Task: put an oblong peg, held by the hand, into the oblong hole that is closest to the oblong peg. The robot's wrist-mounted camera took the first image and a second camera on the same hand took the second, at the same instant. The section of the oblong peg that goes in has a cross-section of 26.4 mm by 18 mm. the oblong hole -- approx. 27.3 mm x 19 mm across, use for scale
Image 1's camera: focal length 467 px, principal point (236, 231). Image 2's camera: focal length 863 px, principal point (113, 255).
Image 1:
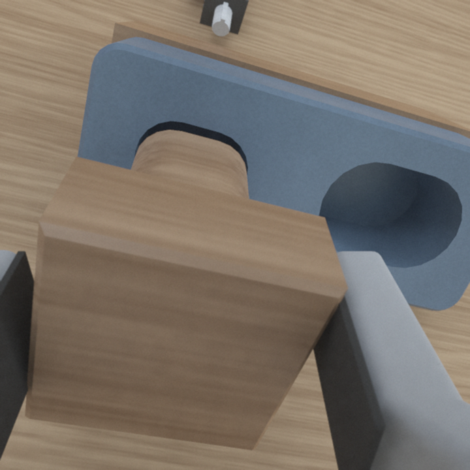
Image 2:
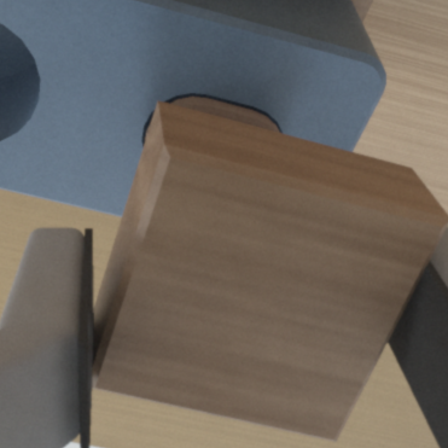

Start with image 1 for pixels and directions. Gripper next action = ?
Swing the oblong peg's rear end 10° to the near side, pivoting on its leading end. Then slide it straight in.
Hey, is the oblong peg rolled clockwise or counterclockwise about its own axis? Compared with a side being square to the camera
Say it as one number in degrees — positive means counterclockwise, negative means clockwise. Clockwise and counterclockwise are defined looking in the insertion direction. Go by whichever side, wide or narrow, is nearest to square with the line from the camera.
-8
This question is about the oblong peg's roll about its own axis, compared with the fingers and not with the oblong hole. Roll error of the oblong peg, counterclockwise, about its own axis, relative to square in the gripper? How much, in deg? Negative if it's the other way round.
-15
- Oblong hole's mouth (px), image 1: (191, 165)
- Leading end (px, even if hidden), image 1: (191, 168)
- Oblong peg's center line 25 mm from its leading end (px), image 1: (184, 228)
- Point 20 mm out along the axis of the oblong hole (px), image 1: (188, 194)
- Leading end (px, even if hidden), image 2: (213, 146)
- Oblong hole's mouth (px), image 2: (213, 143)
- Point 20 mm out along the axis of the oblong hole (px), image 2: (220, 204)
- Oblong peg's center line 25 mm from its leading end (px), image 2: (229, 203)
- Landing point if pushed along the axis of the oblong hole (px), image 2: (213, 142)
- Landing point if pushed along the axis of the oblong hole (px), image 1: (191, 166)
